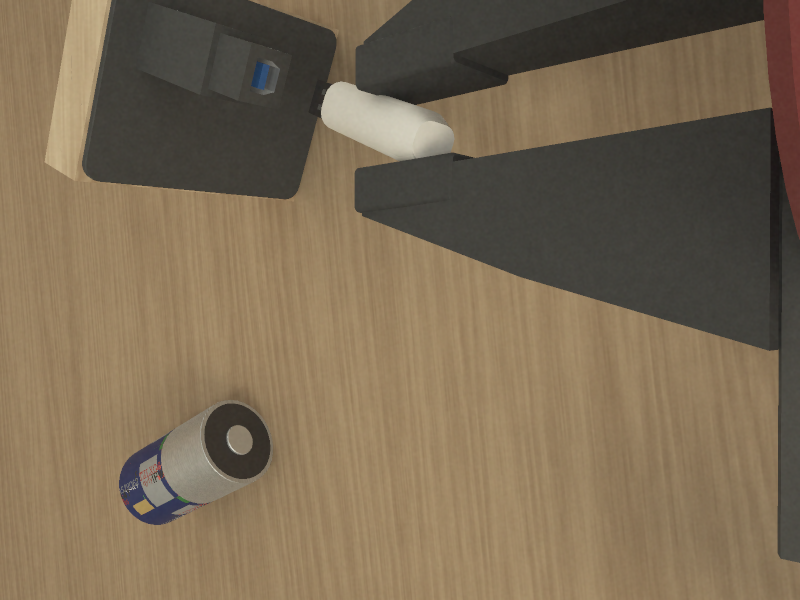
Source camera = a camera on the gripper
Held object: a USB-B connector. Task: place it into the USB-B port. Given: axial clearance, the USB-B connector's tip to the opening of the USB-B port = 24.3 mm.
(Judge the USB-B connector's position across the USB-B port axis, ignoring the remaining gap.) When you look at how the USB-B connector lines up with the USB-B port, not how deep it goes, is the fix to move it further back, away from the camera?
Yes
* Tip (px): x=326, y=100
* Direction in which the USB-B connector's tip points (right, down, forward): [-0.46, -0.37, 0.81]
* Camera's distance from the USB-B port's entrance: 20.7 cm
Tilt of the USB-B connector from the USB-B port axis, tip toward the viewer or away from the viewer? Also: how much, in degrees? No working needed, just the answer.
21° away
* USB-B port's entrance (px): x=265, y=77
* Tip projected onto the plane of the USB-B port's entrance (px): x=262, y=77
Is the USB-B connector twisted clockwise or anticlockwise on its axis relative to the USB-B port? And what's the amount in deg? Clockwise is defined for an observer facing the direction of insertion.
2° clockwise
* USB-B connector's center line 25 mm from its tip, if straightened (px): x=402, y=127
